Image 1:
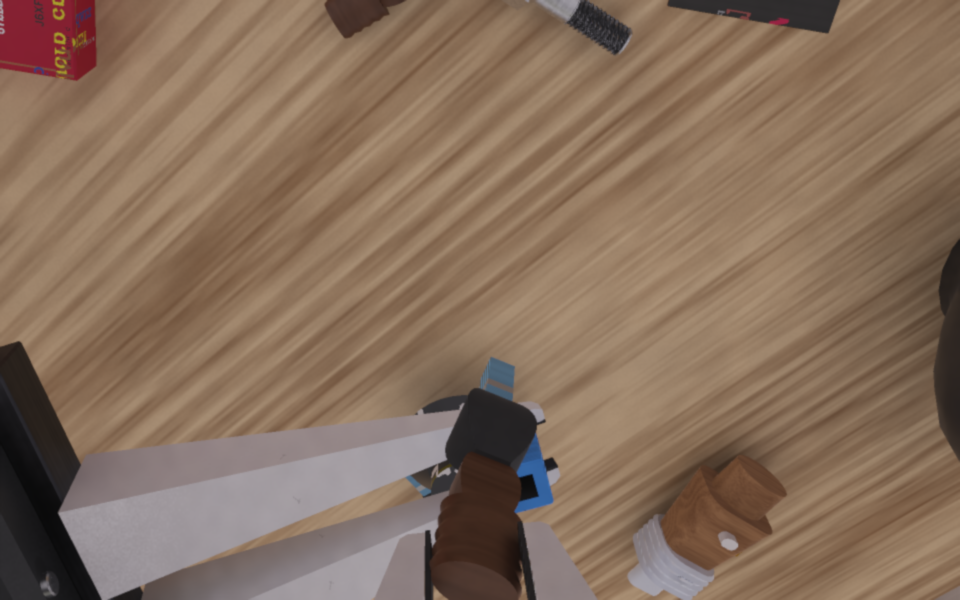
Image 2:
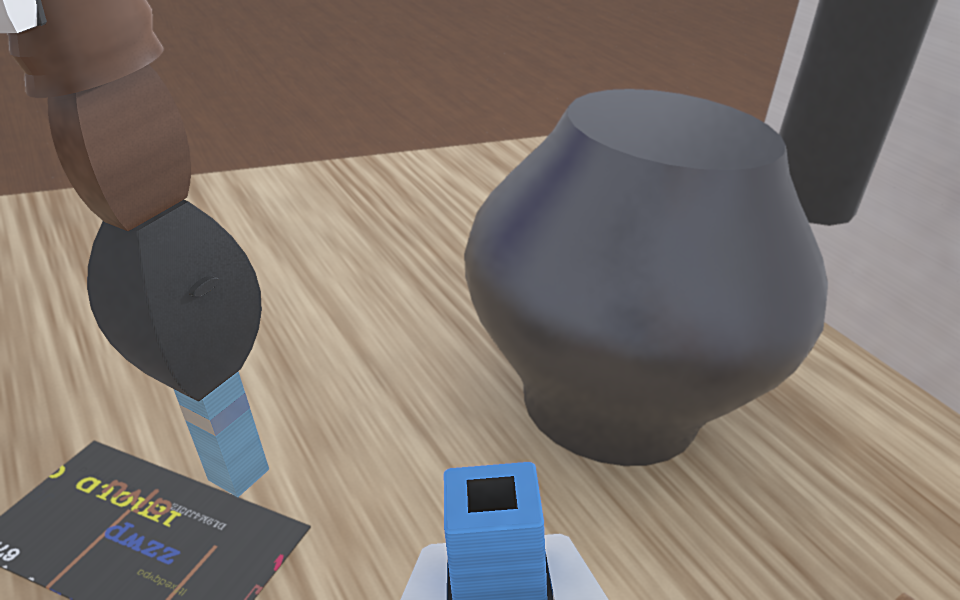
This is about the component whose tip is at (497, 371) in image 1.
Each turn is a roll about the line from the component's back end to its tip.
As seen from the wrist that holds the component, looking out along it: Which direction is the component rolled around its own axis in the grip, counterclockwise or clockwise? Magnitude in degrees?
Clockwise, 27°
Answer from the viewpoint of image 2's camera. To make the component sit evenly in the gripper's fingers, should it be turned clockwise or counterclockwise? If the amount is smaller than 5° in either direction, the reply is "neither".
Counterclockwise
